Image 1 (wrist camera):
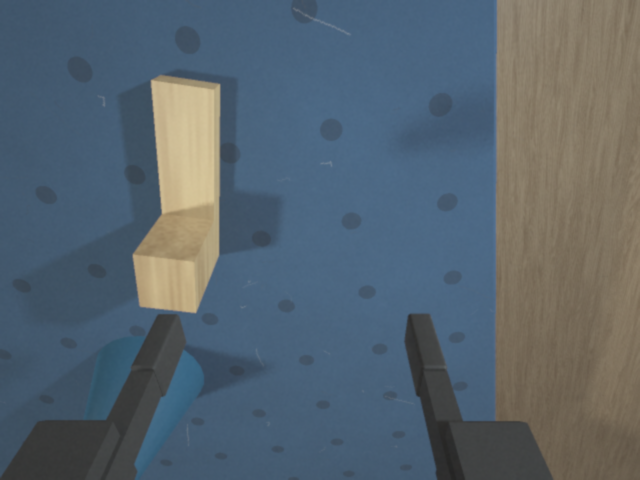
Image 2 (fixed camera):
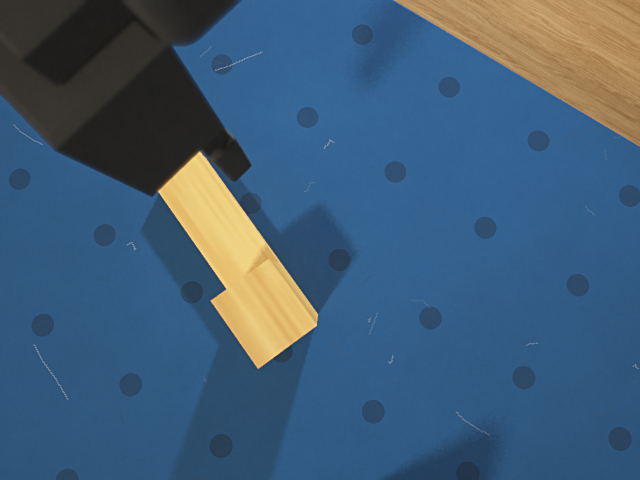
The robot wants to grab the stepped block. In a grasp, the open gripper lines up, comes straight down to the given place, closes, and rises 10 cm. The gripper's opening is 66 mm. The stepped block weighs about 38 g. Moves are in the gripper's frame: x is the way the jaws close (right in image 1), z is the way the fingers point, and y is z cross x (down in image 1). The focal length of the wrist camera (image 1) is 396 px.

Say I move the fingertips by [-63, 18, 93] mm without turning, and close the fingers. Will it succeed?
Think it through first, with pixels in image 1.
Open fingertips: [124, 224] and [249, 223]
Their height above the table: 15 mm
Way in: clear.
The fingers overlap it by 34 mm from their tips.
Width at the pads: 27 mm
Once gripped, the pads press on it about 5° from head-on.
Weight: about 38 g
Center of mass: [184, 221], 3 mm horizontally from the middle of where it's gripped
The pads can hold that.
Answer: Yes

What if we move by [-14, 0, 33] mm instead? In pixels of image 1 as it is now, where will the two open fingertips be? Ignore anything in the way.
[173, 263] and [352, 262]

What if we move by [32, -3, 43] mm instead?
[298, 240] and [471, 239]

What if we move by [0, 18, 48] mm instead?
[226, 277] and [381, 277]

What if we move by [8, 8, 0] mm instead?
[214, 346] and [429, 346]

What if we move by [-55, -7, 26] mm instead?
[44, 259] and [234, 258]

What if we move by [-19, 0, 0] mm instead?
[120, 328] and [340, 327]

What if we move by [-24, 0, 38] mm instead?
[151, 255] and [324, 254]
